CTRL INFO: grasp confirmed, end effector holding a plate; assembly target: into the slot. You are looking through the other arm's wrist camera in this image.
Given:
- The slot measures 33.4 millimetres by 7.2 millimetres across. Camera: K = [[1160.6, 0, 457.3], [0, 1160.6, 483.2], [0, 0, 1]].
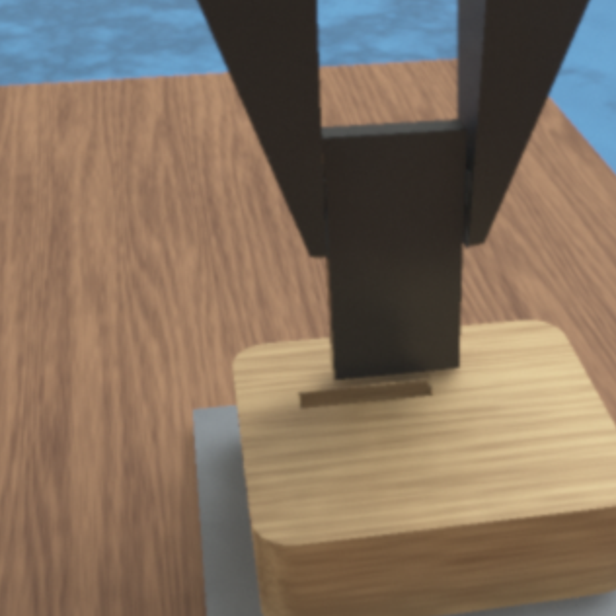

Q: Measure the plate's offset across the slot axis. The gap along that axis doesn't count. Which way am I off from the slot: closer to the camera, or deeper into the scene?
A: Deeper into the scene.

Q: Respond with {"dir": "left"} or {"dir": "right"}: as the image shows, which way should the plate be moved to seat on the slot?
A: {"dir": "left"}

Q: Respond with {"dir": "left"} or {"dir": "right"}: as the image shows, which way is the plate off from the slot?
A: {"dir": "right"}

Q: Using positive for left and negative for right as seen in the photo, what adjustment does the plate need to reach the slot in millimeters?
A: +8 mm
